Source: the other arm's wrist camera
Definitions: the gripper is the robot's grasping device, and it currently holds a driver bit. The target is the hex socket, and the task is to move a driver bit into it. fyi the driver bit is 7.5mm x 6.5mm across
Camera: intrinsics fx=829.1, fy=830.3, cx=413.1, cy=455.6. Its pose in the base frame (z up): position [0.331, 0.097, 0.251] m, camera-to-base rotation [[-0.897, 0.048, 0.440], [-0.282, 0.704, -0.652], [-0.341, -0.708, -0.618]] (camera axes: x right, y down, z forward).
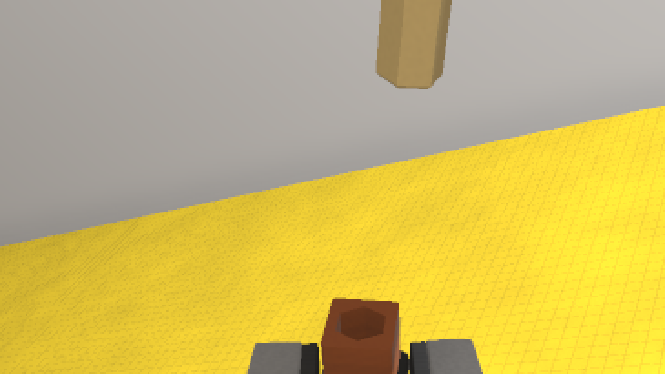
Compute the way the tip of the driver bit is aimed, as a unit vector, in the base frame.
[0.45, 0.02, -0.89]

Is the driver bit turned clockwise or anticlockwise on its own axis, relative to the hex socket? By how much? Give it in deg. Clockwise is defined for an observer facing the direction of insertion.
Clockwise, 16 degrees

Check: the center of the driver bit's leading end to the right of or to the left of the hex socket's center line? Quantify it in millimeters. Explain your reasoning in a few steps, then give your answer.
Tip at x=408, y=77, hex socket at x=361, y=323
Gap along the axis ≈ 35.2 mm
Pushed straight in, it lands at x=408, y=327
Its miss has a component of 47.6 px to the right
Scale that way ≈ 6.98 px/mm
Offset = 47.6 / 6.98 = 6.8 mm
=> Right, 6.8 mm

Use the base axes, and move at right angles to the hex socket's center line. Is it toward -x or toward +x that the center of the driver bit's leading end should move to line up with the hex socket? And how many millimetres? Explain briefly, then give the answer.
Move to the right ≈ -6.8 mm, along [-0.88, -0.32, -0.34]
Move away from the viewer ≈ 1.2 mm, along [0.30, -0.95, 0.12]
x: -6.8 × -0.88 + 1.2 × 0.3 = 6.3 mm
=> +x, 6.3 mm

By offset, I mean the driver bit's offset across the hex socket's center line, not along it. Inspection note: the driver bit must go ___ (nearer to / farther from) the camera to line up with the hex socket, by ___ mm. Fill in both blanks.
Farther from, 1.2 mm

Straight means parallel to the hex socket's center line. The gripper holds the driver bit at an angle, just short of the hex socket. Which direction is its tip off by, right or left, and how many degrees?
Left, 6 degrees

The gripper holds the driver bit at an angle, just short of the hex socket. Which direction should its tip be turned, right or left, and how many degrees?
Right, 6 degrees

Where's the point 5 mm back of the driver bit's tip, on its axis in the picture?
x=413, y=30

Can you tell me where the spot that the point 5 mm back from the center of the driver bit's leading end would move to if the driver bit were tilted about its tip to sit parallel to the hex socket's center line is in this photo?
x=408, y=29

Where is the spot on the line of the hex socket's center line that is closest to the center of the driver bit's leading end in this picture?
x=347, y=73
